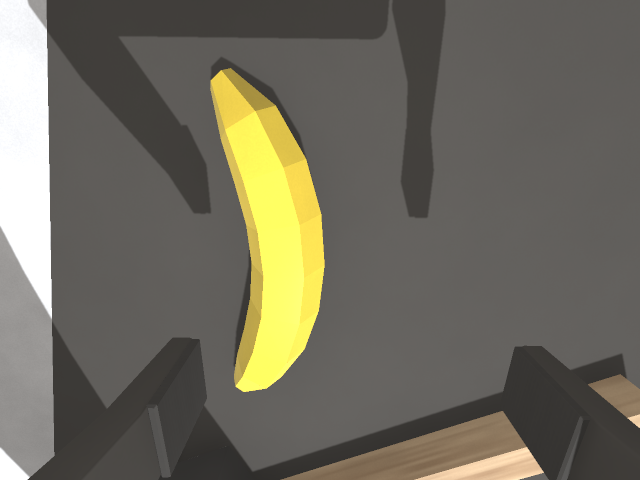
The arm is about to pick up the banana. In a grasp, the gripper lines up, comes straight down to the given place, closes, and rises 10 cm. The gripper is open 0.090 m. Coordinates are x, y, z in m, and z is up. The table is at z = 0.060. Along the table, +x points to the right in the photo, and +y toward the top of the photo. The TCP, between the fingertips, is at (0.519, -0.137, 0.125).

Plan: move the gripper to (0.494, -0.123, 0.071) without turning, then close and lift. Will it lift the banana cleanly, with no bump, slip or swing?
Yes
